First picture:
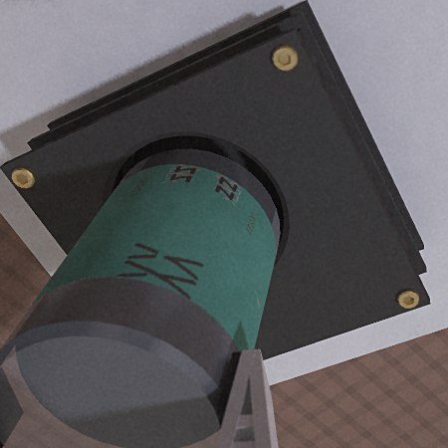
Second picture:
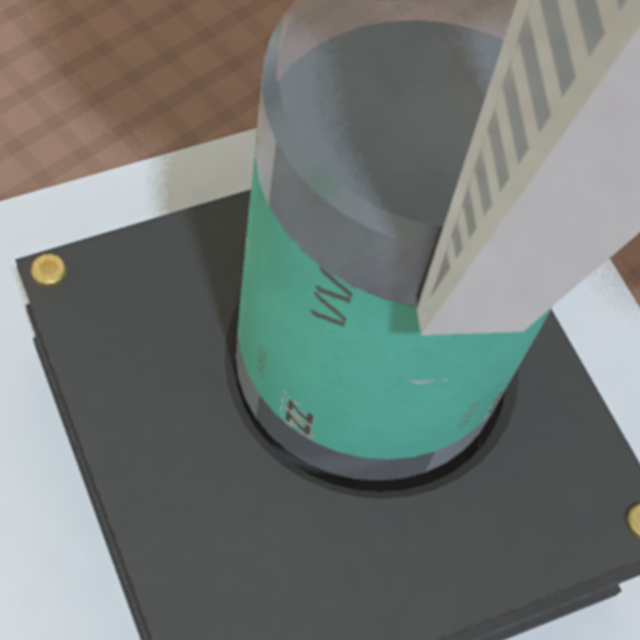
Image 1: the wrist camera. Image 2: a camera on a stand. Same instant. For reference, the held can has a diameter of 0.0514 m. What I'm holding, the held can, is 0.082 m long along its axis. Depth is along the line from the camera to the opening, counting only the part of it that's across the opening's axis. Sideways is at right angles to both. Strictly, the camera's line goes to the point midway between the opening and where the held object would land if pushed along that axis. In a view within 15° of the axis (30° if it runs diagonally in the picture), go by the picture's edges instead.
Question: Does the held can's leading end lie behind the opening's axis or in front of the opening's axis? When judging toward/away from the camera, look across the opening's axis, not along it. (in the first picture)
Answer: Behind

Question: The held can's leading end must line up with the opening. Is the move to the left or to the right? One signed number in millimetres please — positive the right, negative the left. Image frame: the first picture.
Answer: -0.9

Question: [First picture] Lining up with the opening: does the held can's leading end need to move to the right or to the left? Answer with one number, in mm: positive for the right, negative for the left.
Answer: -0.9
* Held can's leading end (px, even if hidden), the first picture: (198, 222)
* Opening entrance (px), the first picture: (196, 218)
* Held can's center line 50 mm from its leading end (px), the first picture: (151, 325)
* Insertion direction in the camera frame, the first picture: [0.05, -0.49, 0.87]
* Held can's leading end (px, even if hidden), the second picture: (366, 361)
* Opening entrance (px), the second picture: (372, 359)
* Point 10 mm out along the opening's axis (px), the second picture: (380, 335)
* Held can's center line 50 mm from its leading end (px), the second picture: (412, 216)
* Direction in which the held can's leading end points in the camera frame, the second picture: [-0.04, 0.43, 0.90]
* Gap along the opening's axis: 0.3 mm
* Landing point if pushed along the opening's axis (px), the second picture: (366, 361)
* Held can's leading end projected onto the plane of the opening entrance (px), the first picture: (198, 221)

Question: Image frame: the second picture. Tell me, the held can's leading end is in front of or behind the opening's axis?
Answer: In front
